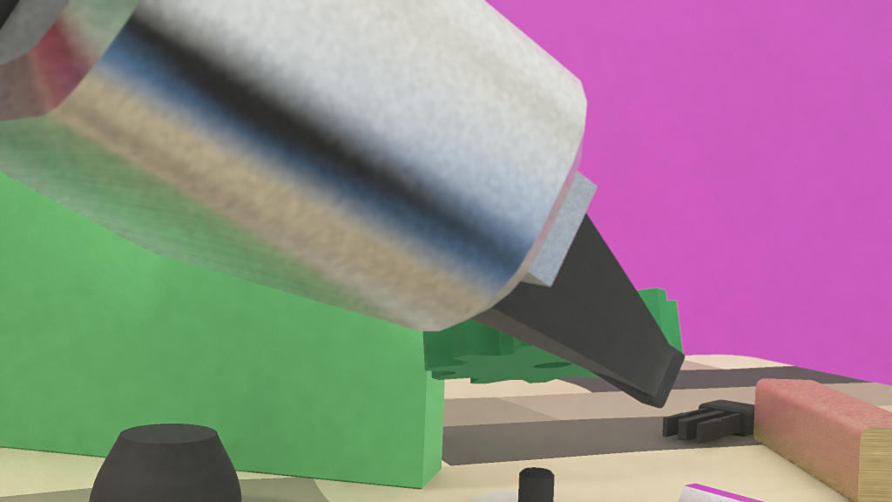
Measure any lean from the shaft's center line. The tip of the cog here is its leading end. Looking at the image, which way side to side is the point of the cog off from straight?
Right
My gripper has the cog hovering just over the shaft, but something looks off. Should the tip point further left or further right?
Further left.
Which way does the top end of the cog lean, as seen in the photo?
Left
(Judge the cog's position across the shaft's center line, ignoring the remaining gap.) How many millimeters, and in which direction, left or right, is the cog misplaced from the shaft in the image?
2.3 mm, right
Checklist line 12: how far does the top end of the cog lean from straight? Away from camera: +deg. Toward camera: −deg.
16°
